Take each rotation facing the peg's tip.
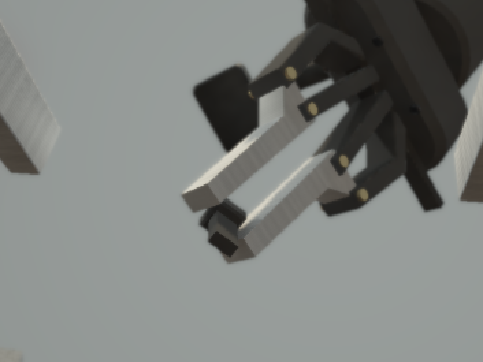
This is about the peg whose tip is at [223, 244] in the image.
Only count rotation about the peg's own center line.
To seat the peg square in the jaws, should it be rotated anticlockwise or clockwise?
Clockwise
